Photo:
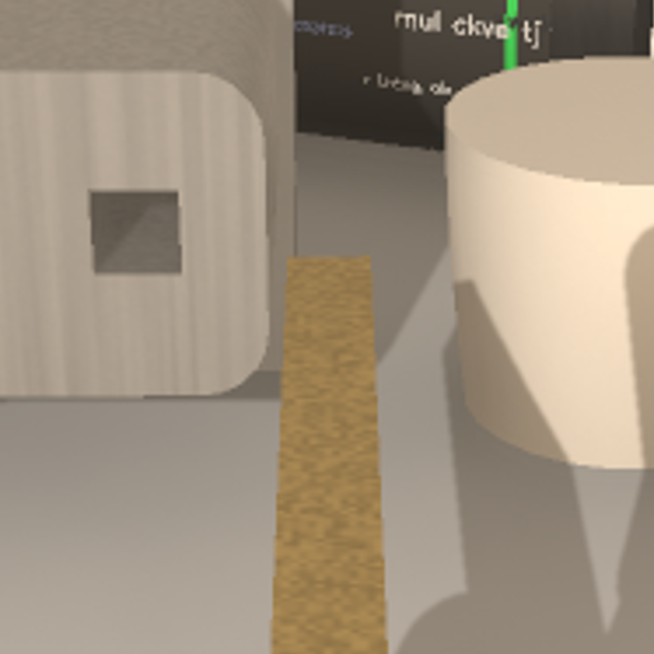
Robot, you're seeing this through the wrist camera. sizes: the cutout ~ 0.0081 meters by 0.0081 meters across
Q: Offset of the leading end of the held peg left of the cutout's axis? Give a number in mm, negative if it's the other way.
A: -17.5
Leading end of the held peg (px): (329, 295)
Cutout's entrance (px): (135, 233)
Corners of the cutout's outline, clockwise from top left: (88, 190), (178, 189), (182, 274), (93, 275)
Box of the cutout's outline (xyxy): [88, 189, 182, 275]
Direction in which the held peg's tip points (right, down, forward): [0.00, -0.53, 0.85]
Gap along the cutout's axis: 13.5 mm
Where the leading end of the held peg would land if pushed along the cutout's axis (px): (329, 236)
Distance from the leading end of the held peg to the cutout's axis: 17.6 mm
